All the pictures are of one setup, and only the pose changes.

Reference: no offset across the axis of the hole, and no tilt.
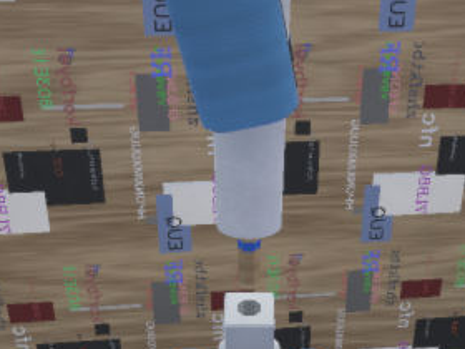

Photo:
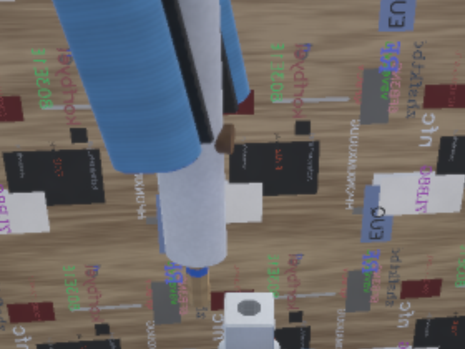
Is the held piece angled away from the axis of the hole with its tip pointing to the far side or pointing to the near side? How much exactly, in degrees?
2° to the far side
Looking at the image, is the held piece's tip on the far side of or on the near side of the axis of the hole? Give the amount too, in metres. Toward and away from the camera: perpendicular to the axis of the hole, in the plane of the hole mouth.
0.002 m to the far side
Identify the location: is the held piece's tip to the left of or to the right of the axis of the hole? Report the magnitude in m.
0.009 m left
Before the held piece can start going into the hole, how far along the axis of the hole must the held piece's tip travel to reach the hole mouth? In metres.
0.000 m

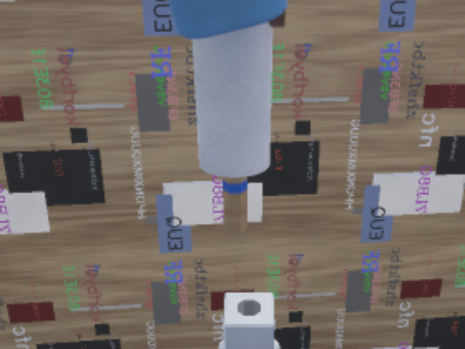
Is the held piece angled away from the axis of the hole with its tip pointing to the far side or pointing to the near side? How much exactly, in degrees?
0°
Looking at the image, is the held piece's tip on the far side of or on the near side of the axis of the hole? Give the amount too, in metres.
0.001 m to the near side
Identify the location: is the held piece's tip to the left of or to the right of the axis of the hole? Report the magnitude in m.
0.002 m left
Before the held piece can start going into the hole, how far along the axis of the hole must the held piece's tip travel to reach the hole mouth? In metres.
0.019 m
